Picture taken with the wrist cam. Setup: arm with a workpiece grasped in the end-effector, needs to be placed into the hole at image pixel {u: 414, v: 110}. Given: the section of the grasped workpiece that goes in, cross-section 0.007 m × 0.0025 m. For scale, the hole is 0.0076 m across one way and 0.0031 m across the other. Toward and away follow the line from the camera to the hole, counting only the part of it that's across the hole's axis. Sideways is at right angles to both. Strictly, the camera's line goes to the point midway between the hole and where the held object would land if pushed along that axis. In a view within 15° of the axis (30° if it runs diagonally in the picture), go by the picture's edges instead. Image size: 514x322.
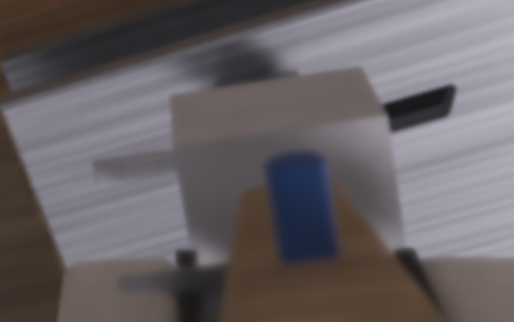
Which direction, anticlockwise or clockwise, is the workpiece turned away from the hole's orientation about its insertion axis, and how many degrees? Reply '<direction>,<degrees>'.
clockwise,8

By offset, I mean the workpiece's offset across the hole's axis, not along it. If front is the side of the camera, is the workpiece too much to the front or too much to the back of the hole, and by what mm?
Too much to the front, 7.7 mm.

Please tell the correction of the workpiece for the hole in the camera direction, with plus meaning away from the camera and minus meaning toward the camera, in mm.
+7.7 mm

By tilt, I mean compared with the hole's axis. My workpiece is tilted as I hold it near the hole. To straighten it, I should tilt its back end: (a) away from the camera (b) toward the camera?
a

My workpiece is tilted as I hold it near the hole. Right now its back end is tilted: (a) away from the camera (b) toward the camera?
b

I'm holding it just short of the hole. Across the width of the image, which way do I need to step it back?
To the right.

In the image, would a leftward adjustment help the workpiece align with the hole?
No

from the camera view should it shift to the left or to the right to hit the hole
to the right
